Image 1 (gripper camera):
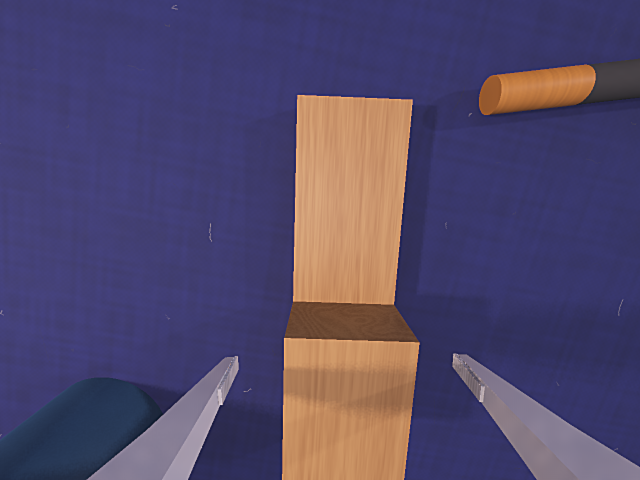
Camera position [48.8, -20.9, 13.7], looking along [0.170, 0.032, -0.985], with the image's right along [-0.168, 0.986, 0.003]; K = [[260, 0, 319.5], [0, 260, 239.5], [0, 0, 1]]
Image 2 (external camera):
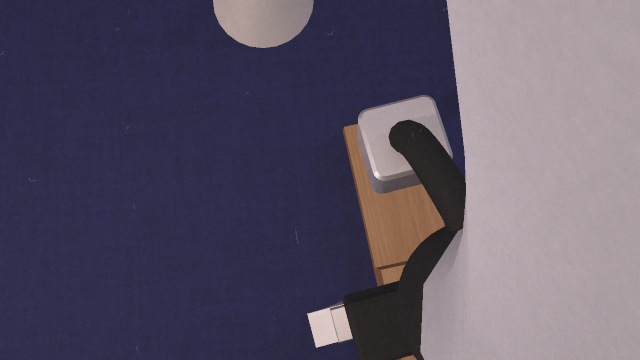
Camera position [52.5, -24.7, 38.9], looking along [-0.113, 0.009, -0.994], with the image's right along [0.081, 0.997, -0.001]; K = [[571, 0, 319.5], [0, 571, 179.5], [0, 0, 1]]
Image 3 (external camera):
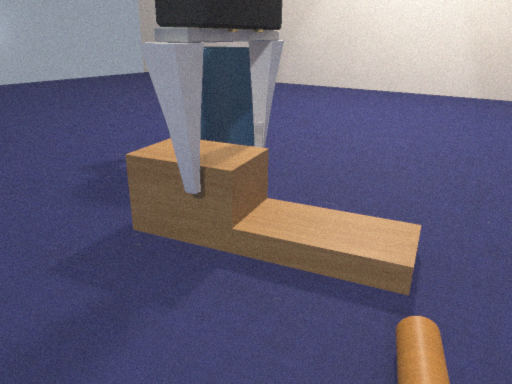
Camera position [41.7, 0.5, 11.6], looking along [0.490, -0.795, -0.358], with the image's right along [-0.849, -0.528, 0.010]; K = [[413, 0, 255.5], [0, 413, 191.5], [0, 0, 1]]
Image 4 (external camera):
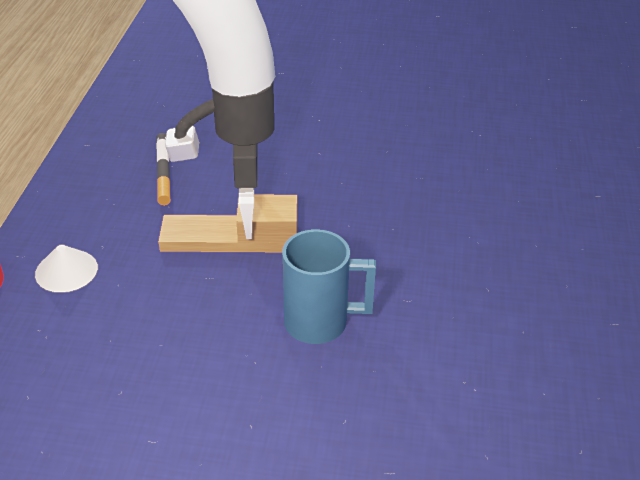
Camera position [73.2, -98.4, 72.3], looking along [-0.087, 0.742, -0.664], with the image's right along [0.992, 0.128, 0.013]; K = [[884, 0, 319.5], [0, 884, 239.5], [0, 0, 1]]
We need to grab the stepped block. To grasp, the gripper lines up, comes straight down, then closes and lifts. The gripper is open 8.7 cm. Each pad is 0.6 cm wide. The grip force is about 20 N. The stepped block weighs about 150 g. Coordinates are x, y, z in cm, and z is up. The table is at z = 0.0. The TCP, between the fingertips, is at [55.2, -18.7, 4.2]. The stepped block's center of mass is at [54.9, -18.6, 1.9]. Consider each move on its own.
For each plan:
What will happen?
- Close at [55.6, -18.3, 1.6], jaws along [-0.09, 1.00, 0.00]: It's held firmly, and lifts cleanly.
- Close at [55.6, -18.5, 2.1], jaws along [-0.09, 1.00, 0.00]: It's held firmly, and lifts cleanly.
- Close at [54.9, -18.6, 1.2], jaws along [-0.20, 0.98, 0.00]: It's held firmly, and lifts cleanly.
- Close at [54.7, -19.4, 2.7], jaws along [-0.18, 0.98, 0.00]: It's held firmly, and lifts cleanly.
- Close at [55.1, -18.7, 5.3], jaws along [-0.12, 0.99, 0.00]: The fingers miss it, and close on air.
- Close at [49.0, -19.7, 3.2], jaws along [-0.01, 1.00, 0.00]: The fingers miss it, and close on air.
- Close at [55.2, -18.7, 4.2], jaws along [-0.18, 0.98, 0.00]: It's held firmly, and lifts cleanly.
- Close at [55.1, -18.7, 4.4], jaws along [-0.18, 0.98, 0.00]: It's held firmly, and lifts cleanly.
